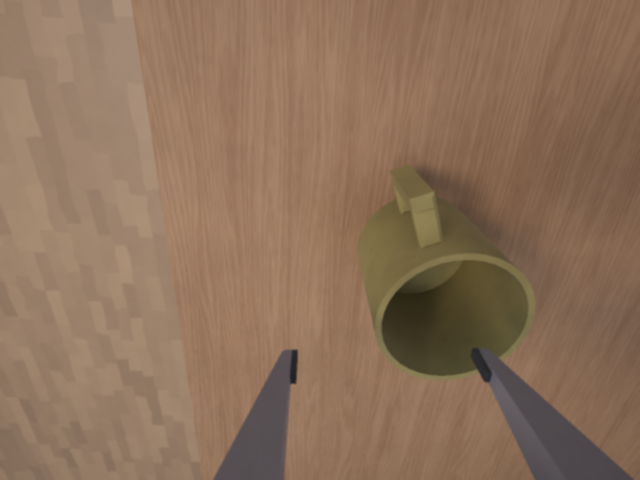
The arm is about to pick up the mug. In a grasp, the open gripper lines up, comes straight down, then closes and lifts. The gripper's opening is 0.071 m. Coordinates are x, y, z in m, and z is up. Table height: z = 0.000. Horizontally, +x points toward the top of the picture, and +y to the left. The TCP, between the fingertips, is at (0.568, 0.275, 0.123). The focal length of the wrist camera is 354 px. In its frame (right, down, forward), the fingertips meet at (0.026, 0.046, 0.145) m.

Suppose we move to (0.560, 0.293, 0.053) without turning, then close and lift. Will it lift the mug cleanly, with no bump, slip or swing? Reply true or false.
true
